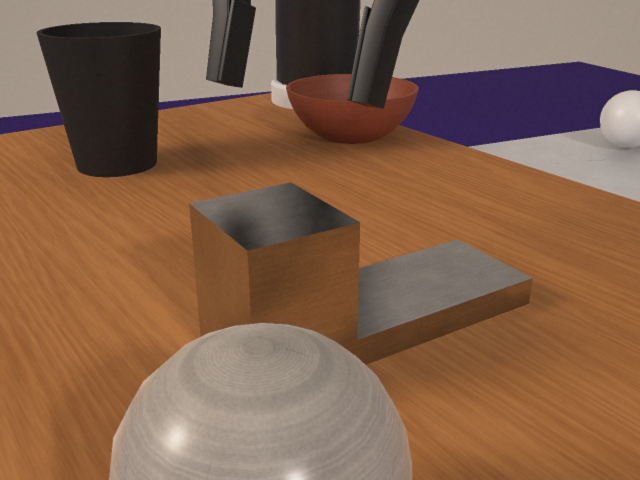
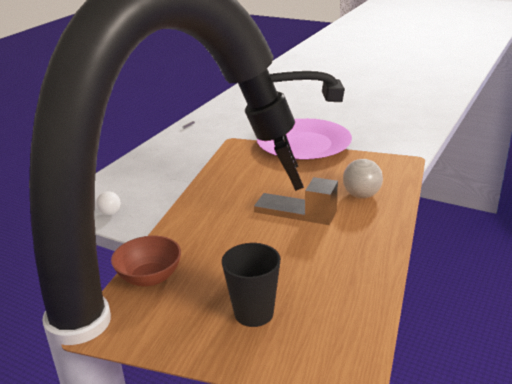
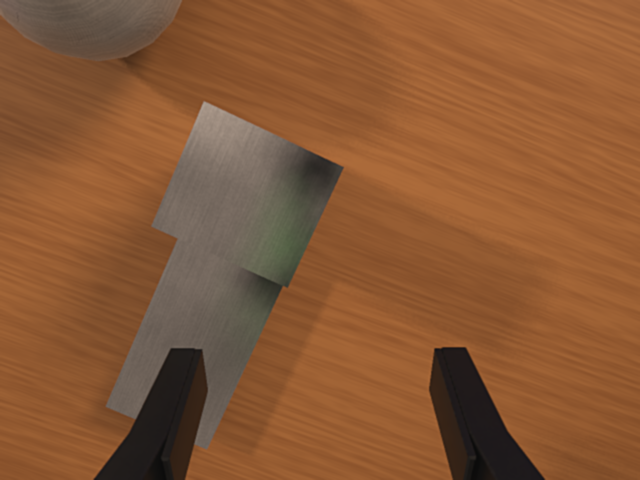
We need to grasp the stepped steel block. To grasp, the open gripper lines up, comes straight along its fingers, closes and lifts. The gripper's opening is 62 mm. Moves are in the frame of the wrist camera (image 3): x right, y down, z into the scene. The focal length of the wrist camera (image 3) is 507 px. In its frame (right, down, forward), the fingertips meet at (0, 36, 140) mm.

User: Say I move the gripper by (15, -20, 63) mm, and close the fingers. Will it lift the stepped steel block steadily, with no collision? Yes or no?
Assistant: No
